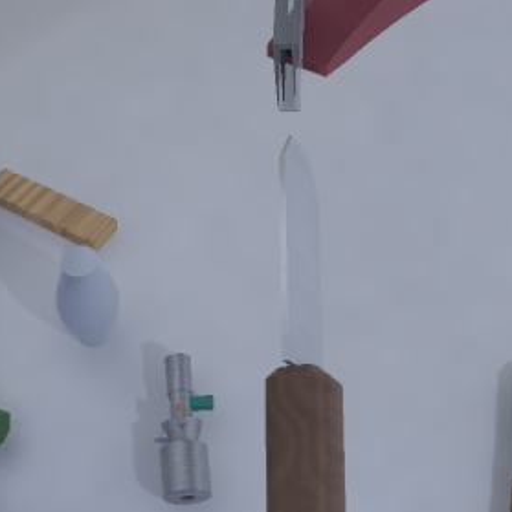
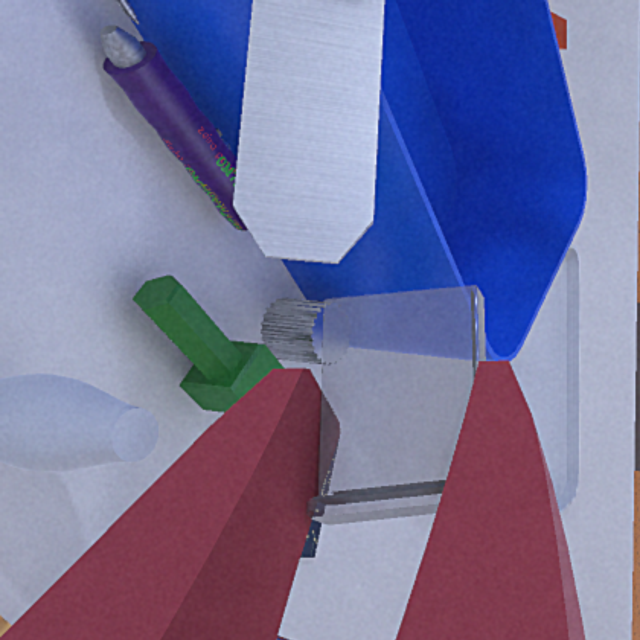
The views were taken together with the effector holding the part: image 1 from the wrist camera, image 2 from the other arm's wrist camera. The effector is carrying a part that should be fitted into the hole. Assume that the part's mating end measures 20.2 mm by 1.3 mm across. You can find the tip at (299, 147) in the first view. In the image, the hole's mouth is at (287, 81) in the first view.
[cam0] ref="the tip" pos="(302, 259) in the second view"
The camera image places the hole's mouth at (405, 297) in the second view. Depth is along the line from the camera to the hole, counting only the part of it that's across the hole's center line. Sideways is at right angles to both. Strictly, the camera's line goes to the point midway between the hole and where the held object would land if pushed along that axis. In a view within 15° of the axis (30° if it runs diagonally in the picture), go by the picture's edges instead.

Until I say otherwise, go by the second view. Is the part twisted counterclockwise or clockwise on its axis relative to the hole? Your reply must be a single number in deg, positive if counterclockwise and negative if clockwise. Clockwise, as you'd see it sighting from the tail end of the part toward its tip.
19.6
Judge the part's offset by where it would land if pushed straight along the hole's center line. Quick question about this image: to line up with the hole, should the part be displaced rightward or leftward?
It should be displaced rightward.
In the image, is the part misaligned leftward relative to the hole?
Yes
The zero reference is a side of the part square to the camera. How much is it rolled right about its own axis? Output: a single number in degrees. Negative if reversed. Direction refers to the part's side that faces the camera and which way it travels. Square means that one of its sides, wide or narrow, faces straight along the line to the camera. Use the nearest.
-6.0
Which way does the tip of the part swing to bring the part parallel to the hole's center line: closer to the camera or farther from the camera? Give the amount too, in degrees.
3.8° closer
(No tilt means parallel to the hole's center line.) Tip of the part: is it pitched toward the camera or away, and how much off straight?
Away, 3.8°
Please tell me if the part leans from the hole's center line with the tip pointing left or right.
Left
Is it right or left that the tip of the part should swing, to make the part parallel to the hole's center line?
Right
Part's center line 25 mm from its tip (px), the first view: (301, 248)
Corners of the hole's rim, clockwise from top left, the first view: (279, 49), (292, 49), (294, 109), (283, 109)
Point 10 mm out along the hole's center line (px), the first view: (285, 120)
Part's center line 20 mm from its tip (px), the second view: (310, 147)
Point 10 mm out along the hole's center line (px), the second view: (405, 241)
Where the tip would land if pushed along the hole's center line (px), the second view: (300, 300)
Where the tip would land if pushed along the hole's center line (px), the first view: (300, 120)
